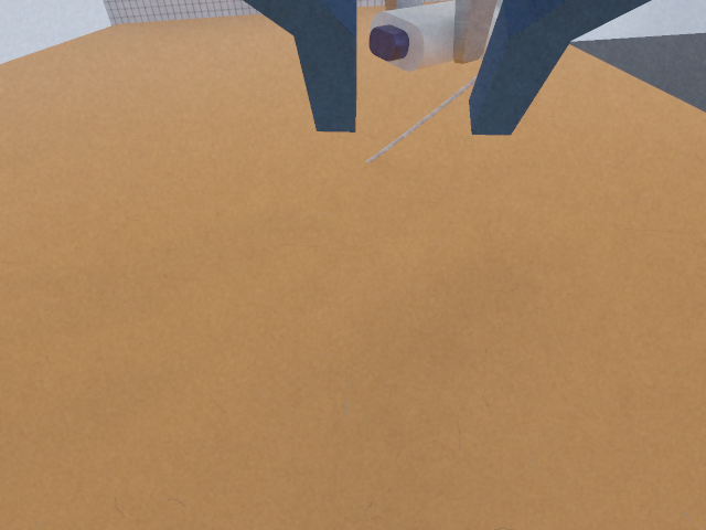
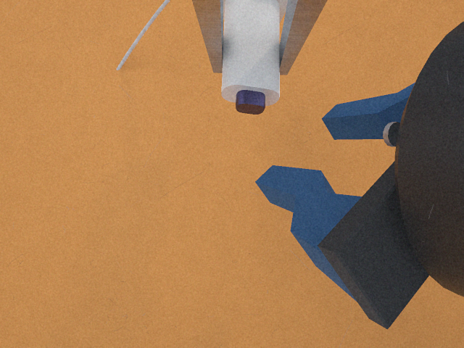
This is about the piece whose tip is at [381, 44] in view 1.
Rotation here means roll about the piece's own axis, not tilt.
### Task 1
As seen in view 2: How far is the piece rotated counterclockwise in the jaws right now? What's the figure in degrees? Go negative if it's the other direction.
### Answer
-12
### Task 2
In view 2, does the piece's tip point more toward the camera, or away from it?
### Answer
Toward
